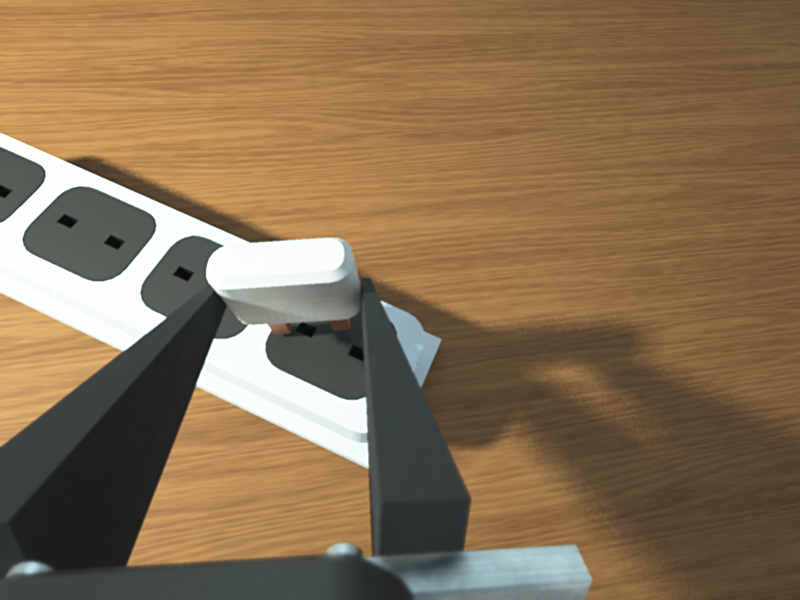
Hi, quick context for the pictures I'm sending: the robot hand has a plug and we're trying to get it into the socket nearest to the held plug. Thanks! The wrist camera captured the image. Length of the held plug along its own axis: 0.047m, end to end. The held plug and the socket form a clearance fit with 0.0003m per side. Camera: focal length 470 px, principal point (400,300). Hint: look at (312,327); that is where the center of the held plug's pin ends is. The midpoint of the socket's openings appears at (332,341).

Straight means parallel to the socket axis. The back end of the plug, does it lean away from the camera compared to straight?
Yes
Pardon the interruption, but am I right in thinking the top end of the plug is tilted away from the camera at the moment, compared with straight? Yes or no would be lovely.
Yes
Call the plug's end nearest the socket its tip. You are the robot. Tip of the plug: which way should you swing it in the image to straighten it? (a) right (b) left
b
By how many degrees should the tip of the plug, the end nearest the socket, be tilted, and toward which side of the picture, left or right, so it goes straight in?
7° to the left
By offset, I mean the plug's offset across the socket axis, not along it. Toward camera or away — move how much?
5 mm toward the camera.
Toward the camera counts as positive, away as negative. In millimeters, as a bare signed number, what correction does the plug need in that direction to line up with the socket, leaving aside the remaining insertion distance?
5
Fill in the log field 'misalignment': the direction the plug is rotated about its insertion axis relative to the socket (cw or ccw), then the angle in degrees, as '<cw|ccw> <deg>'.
ccw 27
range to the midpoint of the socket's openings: 18.0 cm
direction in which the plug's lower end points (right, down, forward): [0.05, 0.47, 0.88]
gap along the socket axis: 4 mm
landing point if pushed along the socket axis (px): (313,331)
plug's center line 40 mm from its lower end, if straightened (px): (302,277)
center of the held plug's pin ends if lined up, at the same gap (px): (331,337)
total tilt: 8°
